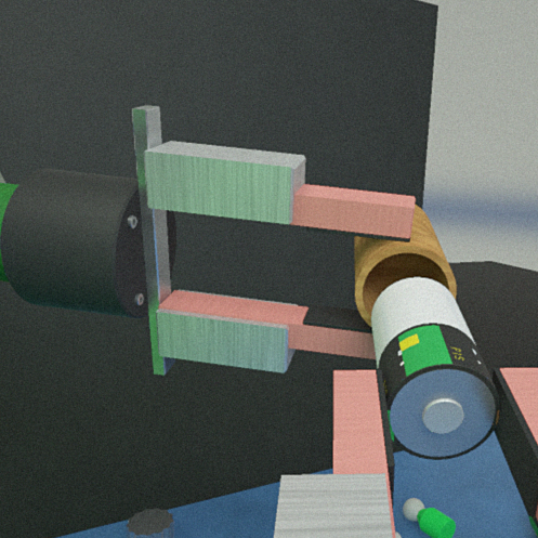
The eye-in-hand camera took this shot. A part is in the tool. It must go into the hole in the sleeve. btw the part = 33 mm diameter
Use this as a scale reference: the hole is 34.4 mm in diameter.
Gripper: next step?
Shift the part 1.4 mm to the left and 5.1 mm toward the viewer. Then push it straight in.
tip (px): x=414, y=317
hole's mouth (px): x=405, y=293
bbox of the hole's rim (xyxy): [362, 253, 449, 331]
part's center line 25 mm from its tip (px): x=424, y=350
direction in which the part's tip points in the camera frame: [-0.03, -0.42, 0.91]
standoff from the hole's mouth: 11.9 mm
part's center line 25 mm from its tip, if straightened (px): x=422, y=350
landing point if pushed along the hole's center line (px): x=411, y=304
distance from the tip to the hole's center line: 5.3 mm
